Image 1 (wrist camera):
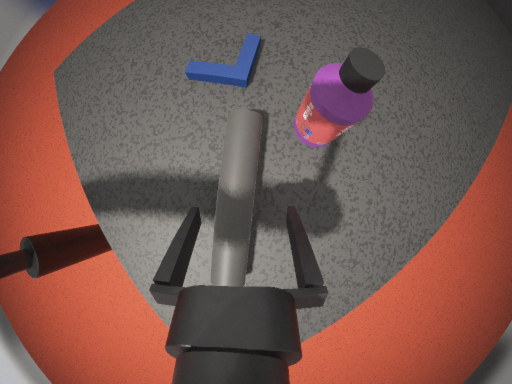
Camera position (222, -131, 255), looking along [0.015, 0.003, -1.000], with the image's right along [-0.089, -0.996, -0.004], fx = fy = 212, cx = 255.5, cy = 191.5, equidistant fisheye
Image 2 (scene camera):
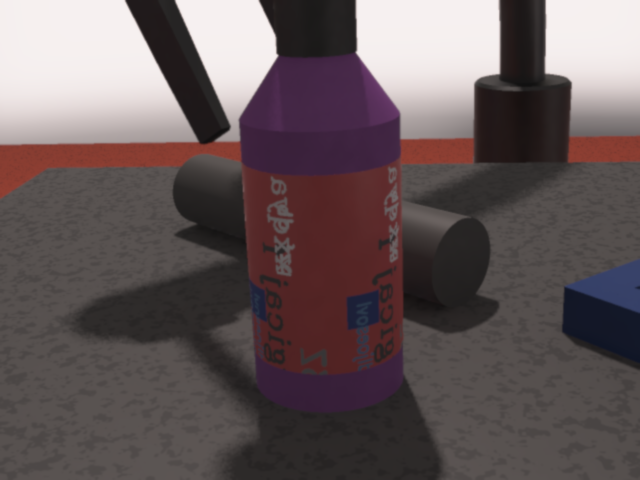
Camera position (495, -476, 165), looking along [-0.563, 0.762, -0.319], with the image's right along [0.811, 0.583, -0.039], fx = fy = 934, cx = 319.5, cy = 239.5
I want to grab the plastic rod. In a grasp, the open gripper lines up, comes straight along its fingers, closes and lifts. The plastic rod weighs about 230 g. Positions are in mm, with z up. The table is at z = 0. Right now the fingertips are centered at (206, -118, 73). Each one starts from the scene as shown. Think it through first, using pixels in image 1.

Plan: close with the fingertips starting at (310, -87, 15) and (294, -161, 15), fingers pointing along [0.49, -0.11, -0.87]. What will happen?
Open fingertips: (213, 124) and (276, 131)
Their height above the table: 15 mm
Way in: clear.
The fingers overlap it by 35 mm from their tips.
Width at the pads: 41 mm
Once gripped, the pads press on it head-on.
Weight: about 230 g
Center of mass: (235, 199)
The pads can hold that.
Answer: It's held firmly, and lifts cleanly.

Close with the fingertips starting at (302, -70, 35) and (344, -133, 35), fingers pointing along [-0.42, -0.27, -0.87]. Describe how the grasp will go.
Open fingertips: (195, 127) and (249, 88)
Their height above the table: 35 mm
Way in: clear.
Between the pads: nothing. They close 7 mm short of it.
Answer: The fingers miss it, and close on air.
